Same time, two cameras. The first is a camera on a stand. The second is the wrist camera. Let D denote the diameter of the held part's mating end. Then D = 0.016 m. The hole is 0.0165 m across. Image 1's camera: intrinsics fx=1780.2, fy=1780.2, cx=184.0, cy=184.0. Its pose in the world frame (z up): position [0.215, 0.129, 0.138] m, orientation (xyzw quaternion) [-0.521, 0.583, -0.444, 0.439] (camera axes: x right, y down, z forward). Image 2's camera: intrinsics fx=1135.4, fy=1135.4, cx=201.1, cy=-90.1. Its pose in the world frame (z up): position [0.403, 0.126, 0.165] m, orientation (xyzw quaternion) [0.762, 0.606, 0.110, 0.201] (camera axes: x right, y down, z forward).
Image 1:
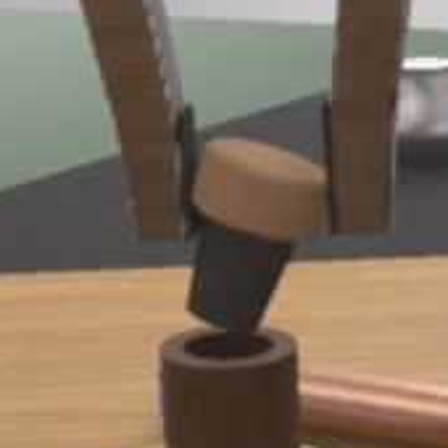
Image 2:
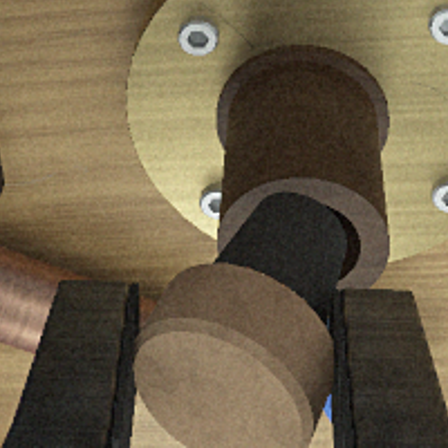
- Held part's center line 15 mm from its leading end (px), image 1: (247,235)

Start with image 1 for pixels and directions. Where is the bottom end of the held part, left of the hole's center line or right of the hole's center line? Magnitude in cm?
0.08 cm left

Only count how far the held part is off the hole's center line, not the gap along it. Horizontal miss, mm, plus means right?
-0.8 mm
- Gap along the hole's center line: 0.84 cm
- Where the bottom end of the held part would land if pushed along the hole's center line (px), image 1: (224,364)
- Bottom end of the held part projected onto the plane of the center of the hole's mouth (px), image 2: (299,189)
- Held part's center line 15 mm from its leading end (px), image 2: (259,313)
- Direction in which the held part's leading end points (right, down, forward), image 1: [-0.28, 0.93, 0.24]
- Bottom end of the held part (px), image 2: (299,231)

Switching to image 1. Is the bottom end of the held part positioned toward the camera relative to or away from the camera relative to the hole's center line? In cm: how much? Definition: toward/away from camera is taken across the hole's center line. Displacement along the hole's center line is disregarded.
1.02 cm toward
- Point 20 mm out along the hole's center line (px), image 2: (303,357)

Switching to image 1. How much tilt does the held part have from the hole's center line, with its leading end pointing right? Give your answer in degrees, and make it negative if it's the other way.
-19

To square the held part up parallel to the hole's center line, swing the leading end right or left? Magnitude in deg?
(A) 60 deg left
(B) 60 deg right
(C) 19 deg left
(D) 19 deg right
D
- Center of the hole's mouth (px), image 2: (302,246)
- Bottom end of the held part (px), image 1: (222,317)
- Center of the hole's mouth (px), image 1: (228,345)
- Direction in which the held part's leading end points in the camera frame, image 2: [0.40, -0.43, 0.81]
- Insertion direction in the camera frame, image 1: [0.05, 0.97, 0.22]
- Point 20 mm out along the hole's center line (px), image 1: (223,236)

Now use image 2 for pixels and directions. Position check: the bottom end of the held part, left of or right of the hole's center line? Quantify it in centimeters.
0.04 cm left
